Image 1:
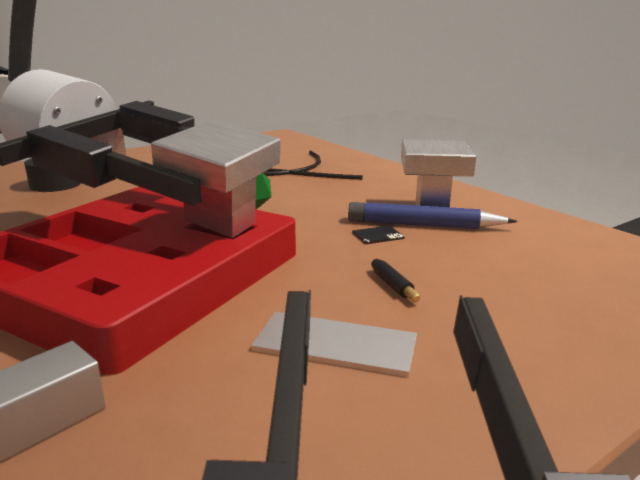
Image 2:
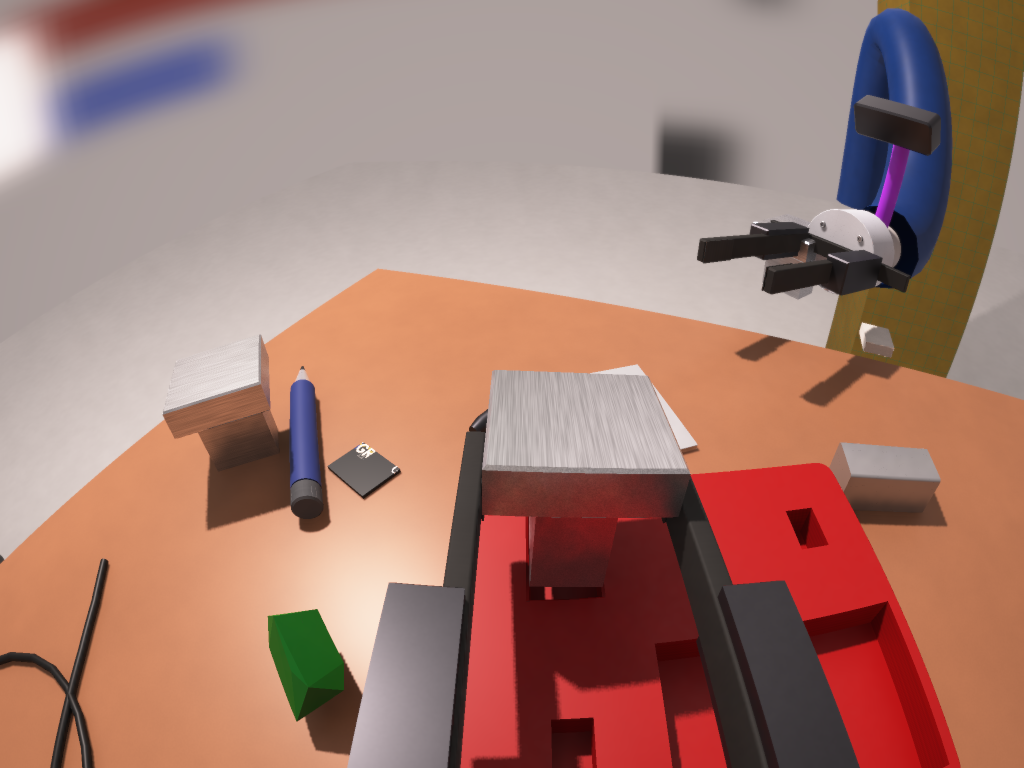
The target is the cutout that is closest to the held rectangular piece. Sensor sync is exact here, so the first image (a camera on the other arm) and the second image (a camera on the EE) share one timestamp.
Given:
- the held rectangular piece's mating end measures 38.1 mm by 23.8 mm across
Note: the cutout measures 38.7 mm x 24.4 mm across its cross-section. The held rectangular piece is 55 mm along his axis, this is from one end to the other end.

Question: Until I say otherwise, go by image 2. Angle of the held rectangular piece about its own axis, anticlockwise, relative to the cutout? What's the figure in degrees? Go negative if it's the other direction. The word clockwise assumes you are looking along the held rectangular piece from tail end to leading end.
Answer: 0
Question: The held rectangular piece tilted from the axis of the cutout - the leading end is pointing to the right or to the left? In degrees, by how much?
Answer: Left, 5°
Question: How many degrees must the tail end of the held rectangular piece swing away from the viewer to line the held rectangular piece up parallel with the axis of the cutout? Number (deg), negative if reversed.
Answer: -7
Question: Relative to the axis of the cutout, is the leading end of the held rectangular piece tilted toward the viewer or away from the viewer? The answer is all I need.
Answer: Toward
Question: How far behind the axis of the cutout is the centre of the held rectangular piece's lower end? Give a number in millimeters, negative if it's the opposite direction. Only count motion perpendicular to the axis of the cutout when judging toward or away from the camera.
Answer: 0.0
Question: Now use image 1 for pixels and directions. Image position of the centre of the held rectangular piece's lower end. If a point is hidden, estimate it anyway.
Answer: (220, 221)
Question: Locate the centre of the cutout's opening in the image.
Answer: (220, 226)
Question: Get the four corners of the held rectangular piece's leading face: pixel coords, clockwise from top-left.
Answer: (184, 219), (208, 206), (255, 222), (232, 237)
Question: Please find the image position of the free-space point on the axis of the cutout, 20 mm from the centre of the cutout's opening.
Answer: (218, 196)
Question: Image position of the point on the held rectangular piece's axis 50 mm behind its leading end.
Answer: (218, 147)
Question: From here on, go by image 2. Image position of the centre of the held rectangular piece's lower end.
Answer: (563, 545)
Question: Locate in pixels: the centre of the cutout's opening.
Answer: (563, 551)
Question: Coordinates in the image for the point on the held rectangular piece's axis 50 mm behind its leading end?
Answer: (578, 426)
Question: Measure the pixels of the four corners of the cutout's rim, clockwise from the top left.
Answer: (528, 511), (592, 508), (602, 595), (529, 598)
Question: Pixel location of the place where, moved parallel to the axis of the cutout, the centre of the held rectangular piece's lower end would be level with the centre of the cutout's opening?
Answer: (563, 551)
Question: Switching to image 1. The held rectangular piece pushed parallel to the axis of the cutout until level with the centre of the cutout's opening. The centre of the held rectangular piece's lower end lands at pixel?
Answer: (220, 226)
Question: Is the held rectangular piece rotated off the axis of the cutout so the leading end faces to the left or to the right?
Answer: Left
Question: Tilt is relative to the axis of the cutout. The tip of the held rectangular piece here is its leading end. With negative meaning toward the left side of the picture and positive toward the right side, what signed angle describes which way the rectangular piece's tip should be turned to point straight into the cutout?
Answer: +2°
